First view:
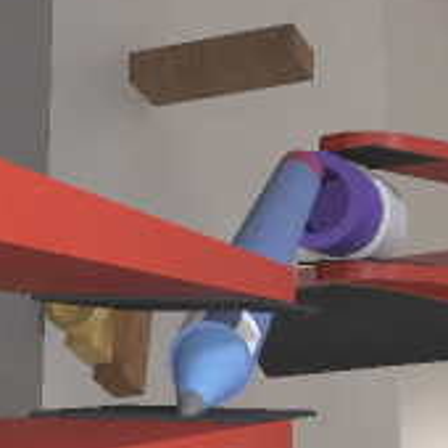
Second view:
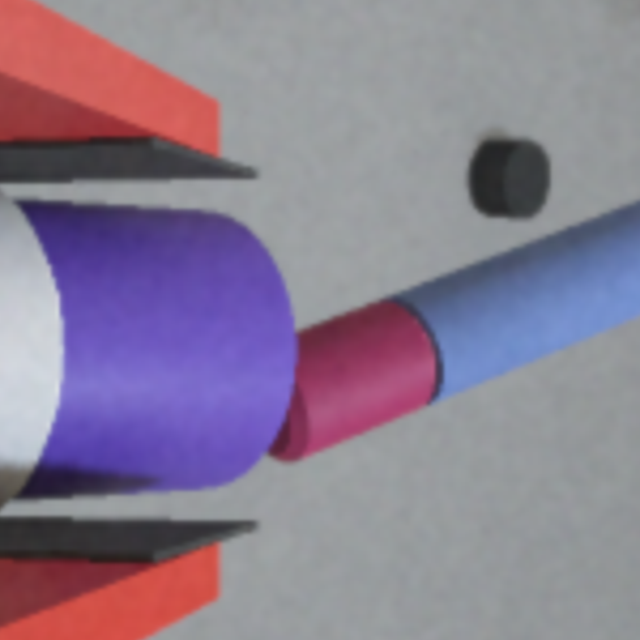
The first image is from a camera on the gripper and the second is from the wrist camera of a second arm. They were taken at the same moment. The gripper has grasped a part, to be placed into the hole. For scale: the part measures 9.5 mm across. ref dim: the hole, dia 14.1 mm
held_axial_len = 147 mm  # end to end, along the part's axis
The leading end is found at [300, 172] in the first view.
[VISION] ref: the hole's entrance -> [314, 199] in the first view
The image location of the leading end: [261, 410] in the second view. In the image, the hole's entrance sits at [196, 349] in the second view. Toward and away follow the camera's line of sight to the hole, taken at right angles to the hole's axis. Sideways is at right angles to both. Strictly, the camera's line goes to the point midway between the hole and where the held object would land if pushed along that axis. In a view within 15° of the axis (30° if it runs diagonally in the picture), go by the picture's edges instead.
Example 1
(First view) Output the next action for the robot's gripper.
Swing the part's tail end 11° toward the top of the picture and 18° further from the camera, pivoting on its leading end. Move the part 4 mm toward the bottom of the picture and 3 mm nearer to the camera. Then guide it straight in.

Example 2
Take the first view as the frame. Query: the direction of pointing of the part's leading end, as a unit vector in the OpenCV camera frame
[0.05, -0.30, 0.95]

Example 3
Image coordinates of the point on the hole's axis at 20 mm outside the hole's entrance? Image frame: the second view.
[377, 349]

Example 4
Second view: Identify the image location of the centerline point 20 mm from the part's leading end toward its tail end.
[453, 332]

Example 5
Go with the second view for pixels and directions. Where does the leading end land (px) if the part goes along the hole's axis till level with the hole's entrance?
[186, 412]

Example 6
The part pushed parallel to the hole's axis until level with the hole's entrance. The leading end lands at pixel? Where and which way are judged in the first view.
[310, 177]

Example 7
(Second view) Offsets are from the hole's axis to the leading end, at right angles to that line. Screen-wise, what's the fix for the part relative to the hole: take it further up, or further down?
Take it further up on the screen.

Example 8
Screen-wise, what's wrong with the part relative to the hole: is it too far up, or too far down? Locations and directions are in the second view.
It's too far down on the screen.
